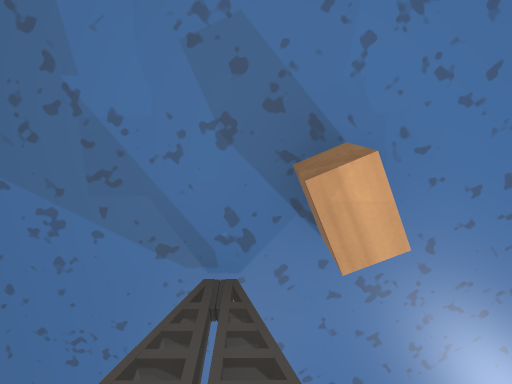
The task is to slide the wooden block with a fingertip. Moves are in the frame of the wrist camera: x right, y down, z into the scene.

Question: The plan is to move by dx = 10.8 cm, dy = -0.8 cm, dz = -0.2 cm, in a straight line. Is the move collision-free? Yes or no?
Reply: Yes
